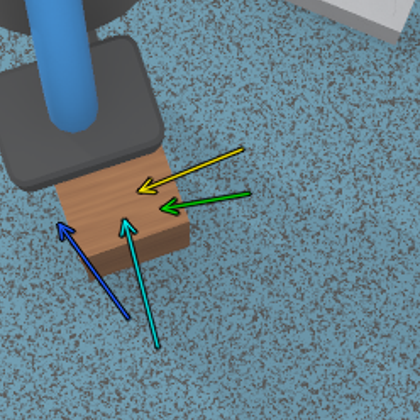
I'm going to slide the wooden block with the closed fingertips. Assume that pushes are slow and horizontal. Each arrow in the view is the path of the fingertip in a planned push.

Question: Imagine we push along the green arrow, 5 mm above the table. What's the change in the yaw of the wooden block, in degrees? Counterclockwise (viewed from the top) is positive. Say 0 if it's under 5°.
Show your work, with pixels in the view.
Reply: The push goes from (249, 193) to (162, 208).
In the view, it goes mostly left.
The center of mass is at (121, 205). Projected to the push's height, it's at (124, 215).
The push's line passes through the center of mass.
Pushing left, through the center of mass, slides it with almost no turn.
Answer: 0
